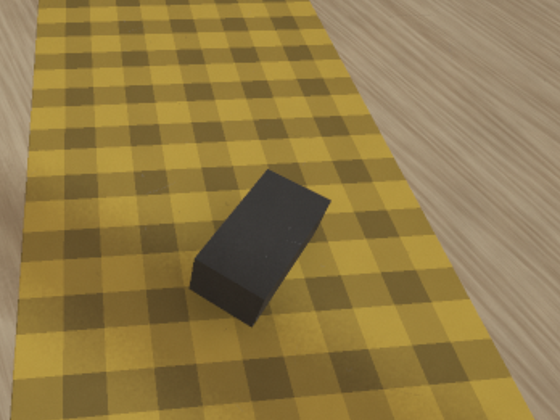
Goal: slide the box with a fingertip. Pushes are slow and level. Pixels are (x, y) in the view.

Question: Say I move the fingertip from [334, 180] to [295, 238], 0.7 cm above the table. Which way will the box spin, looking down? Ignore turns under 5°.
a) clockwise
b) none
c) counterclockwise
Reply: a
